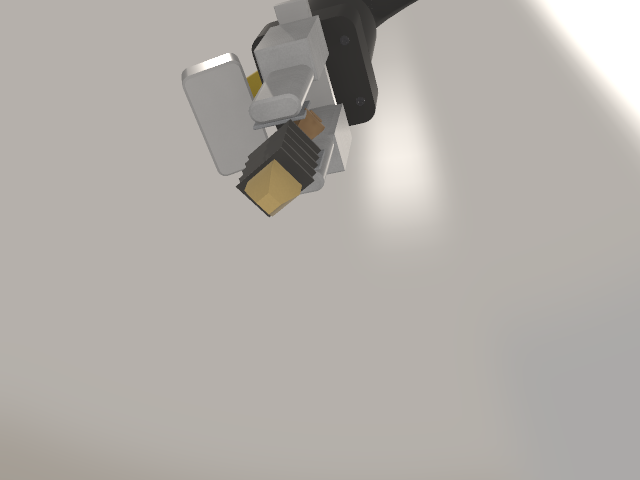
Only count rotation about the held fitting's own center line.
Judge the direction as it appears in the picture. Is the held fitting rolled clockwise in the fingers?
No

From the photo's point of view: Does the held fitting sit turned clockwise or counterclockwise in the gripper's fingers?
Counterclockwise

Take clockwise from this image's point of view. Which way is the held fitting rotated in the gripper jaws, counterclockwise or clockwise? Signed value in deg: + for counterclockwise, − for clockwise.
28
